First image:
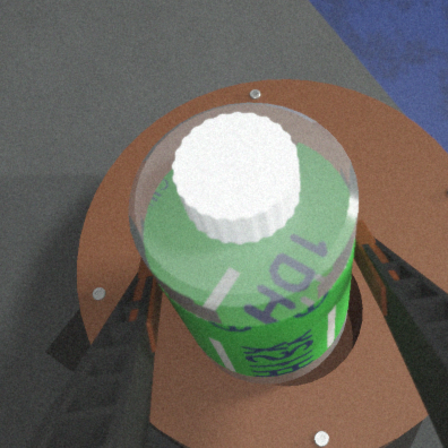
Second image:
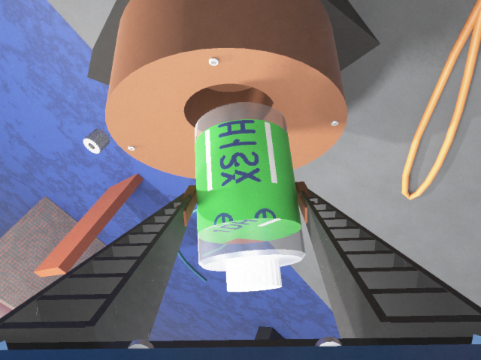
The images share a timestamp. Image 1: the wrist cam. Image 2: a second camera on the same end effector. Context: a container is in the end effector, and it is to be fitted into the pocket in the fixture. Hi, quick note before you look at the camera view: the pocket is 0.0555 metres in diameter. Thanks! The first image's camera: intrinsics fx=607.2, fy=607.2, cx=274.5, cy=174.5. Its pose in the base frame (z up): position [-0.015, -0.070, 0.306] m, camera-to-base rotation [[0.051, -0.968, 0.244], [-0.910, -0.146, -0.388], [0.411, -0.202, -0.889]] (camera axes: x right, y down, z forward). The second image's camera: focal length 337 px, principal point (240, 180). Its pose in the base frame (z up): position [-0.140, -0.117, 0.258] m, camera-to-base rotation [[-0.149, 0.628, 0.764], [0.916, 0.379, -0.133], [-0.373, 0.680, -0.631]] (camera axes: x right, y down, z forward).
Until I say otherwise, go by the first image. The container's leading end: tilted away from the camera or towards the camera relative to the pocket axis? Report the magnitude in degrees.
1° towards
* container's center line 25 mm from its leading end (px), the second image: (243, 165)
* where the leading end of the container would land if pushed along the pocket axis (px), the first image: (269, 313)
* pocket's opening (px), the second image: (229, 113)
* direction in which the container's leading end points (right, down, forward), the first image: [0.07, 0.51, 0.86]
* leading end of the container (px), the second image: (240, 126)
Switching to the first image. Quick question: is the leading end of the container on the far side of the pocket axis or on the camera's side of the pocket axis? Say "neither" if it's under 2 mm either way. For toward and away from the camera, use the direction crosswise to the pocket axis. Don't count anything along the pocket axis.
camera's side
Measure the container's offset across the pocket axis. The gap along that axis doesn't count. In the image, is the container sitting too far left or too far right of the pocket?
Left
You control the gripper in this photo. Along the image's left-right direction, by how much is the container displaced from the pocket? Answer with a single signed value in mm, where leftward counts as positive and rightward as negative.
+6.0 mm
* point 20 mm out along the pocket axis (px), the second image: (230, 142)
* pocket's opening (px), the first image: (285, 306)
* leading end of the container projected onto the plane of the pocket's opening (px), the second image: (239, 111)
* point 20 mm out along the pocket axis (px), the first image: (285, 288)
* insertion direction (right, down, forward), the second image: [-0.03, -0.92, 0.40]
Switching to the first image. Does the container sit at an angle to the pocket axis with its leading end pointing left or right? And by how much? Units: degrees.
3° right
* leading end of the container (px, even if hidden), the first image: (268, 304)
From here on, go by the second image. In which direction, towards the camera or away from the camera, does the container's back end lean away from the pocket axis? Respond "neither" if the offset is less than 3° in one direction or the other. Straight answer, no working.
neither
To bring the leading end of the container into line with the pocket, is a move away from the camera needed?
yes
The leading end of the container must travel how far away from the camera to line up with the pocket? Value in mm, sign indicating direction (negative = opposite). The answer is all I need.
2.0
